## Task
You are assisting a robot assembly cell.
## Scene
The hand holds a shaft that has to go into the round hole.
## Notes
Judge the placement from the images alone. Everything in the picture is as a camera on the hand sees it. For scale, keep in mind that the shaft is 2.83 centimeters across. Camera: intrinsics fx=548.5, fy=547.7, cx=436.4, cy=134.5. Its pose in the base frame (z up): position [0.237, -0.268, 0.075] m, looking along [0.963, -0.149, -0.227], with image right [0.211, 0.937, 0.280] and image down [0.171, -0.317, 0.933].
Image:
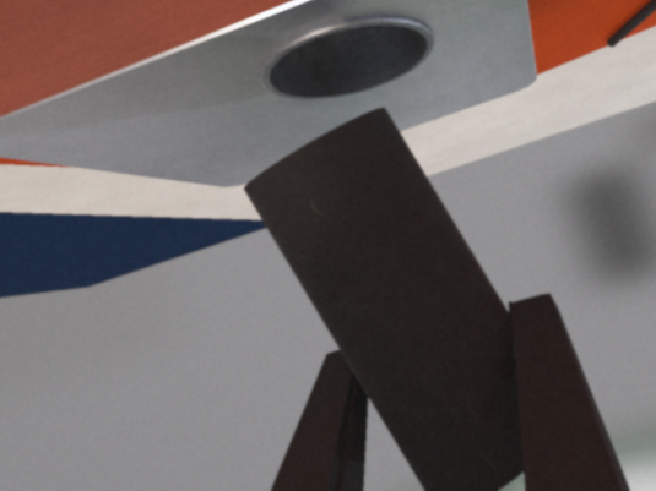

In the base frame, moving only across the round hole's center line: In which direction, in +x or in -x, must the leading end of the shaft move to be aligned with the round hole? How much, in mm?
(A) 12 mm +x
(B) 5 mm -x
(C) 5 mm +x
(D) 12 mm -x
C
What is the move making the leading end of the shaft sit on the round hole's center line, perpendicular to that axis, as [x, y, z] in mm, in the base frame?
[4.7, 8.7, 0.0]
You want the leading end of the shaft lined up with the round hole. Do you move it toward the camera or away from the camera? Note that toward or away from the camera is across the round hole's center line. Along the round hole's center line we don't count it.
Away
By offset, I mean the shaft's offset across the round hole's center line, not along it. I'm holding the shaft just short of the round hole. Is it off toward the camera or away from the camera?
It's off toward the camera.
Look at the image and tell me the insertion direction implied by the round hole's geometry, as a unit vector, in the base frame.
[0.00, 0.00, -1.00]
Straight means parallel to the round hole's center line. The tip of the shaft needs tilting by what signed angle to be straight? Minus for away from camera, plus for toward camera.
-10°
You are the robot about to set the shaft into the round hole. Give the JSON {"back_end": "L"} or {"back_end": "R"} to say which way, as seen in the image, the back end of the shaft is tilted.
{"back_end": "R"}
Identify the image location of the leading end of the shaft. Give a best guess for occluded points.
(316, 148)
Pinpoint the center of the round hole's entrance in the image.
(350, 65)
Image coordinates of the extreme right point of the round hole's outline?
(427, 47)
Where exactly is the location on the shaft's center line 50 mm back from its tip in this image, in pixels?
(462, 389)
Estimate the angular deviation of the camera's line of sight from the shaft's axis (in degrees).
84°
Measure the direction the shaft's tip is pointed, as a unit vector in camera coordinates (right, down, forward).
[-0.52, -0.86, 0.01]
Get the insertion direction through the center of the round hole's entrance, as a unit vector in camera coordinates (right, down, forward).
[-0.28, -0.93, 0.23]
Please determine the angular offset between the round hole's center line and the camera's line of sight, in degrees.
68°
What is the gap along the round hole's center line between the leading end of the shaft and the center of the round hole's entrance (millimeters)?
15 mm
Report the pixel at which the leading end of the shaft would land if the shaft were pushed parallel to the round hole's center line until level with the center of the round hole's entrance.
(298, 73)
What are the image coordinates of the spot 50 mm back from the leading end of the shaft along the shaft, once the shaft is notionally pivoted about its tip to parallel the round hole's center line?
(390, 446)
